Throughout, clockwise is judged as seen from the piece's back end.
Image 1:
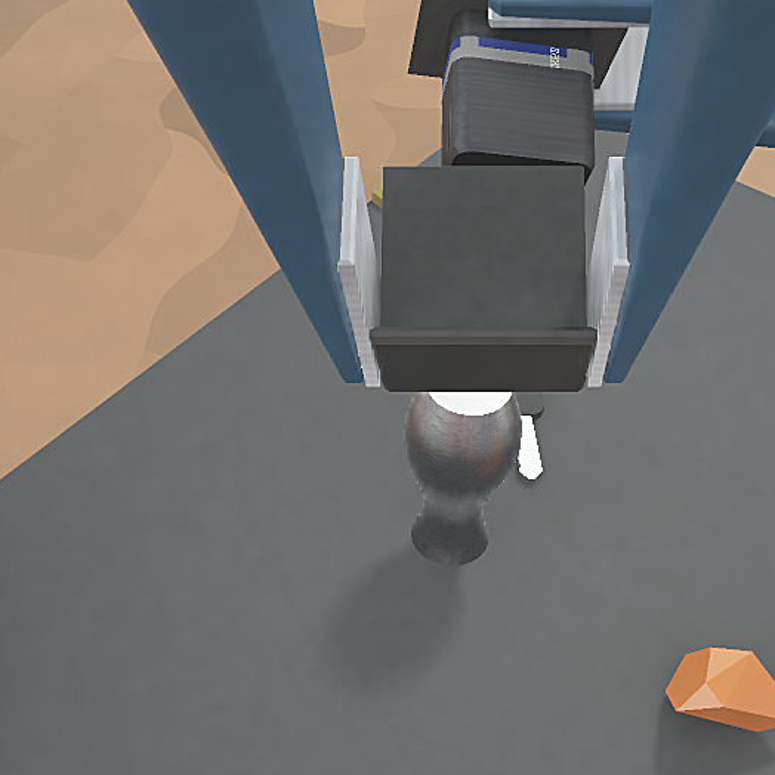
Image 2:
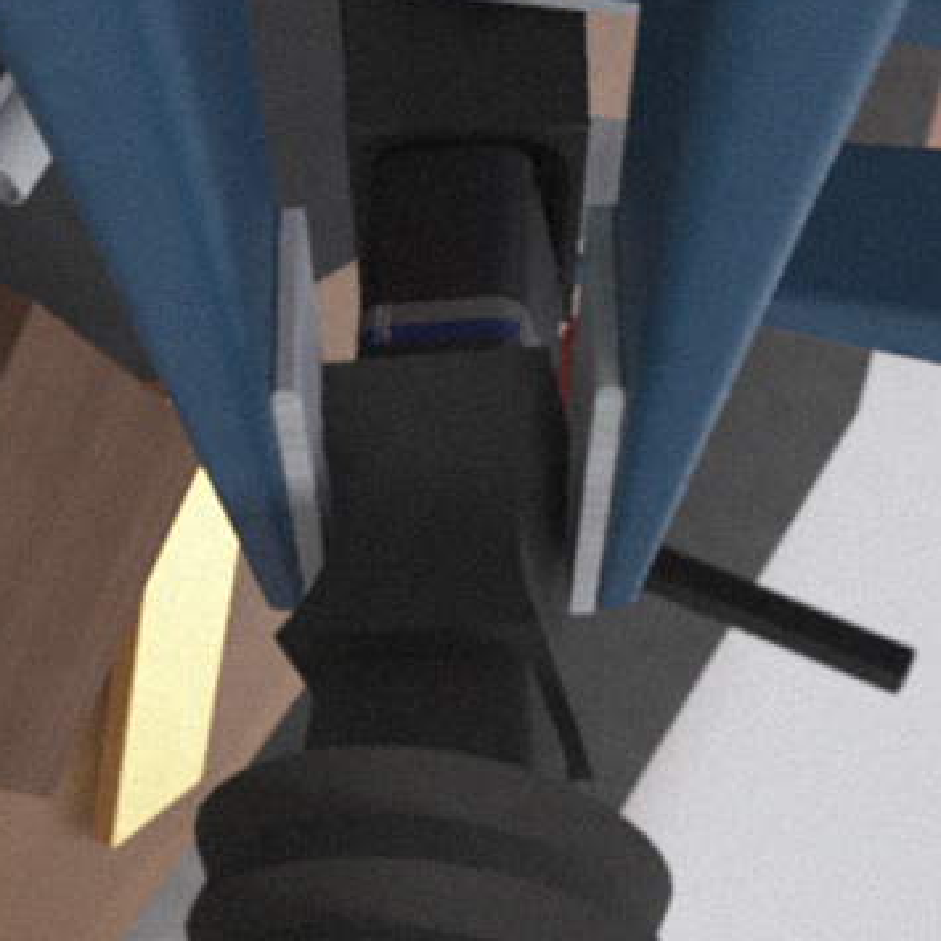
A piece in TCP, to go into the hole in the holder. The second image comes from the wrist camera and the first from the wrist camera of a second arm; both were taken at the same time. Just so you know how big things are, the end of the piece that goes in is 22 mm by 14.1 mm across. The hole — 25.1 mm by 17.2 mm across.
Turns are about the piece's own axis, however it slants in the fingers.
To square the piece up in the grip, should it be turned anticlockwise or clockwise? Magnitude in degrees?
clockwise, 11°
